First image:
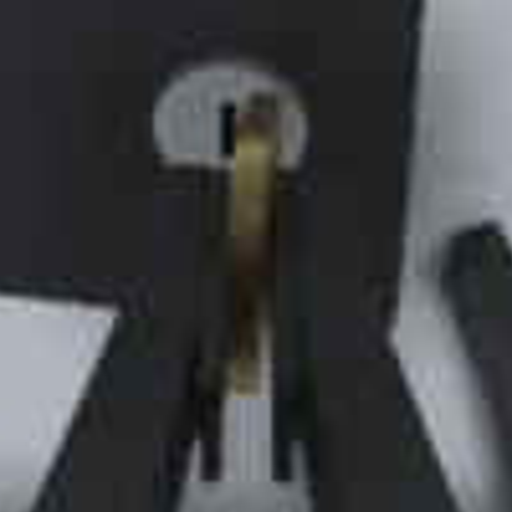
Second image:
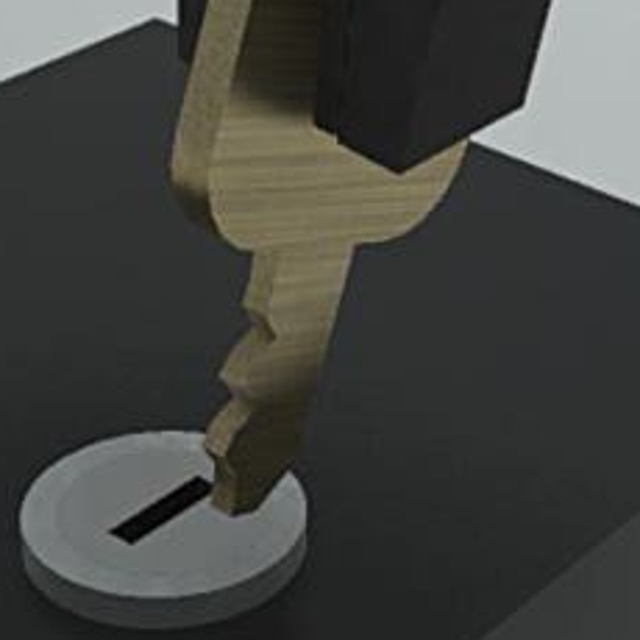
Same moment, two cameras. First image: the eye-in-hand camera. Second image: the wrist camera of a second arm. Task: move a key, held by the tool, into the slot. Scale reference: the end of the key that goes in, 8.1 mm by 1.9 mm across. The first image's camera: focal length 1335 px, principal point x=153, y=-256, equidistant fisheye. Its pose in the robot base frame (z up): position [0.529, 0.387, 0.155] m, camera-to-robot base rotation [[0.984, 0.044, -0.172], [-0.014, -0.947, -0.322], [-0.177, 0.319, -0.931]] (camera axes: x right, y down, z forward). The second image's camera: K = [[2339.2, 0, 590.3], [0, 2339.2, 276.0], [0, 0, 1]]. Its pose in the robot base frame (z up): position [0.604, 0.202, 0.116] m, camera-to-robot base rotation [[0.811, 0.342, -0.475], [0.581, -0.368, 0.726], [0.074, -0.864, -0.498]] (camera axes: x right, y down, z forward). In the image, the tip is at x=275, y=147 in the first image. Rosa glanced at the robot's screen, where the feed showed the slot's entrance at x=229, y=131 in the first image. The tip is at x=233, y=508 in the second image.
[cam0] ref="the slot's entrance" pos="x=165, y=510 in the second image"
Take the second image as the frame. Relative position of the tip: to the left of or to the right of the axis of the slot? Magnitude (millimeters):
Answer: right, 4.4 mm
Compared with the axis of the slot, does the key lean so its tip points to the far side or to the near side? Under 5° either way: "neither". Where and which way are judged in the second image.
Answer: near side
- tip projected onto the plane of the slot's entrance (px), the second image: x=233, y=544
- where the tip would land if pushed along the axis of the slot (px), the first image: x=277, y=133
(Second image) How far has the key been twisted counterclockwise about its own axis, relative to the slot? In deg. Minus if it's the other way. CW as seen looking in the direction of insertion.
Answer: 0
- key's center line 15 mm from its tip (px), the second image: x=291, y=291
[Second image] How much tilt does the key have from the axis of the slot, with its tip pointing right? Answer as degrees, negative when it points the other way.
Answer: -14
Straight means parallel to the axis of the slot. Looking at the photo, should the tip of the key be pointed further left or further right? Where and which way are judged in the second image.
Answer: It should be pointed further right.
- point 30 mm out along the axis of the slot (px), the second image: x=156, y=99
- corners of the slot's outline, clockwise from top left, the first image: x=219, y=102, x=238, y=103, x=238, y=160, x=220, y=158
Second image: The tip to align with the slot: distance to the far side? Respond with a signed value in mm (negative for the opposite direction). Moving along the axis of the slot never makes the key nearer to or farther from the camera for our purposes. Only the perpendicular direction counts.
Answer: 4.0
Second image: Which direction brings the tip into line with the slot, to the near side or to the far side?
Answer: far side
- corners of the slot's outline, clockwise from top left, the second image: x=106, y=532, x=197, y=475, x=222, y=488, x=131, y=546
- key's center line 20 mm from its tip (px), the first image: x=263, y=201
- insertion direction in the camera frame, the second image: [-0.07, 0.86, 0.50]
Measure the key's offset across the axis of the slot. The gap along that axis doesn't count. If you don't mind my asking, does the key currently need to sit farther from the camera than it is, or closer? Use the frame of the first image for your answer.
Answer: farther
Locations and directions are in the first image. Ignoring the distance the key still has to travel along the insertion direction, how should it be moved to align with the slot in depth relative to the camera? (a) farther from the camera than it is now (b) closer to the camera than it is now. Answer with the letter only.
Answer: a
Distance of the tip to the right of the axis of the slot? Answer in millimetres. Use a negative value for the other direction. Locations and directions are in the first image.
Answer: 5.8
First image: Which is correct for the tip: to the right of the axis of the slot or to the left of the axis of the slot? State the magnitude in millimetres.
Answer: right, 5.8 mm
